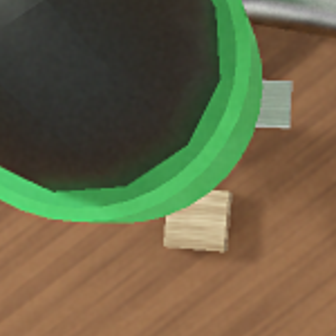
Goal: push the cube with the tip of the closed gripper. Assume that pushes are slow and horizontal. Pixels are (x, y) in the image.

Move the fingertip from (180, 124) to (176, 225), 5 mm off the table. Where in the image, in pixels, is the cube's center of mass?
(198, 219)

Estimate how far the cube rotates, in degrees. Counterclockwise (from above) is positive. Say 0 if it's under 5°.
29
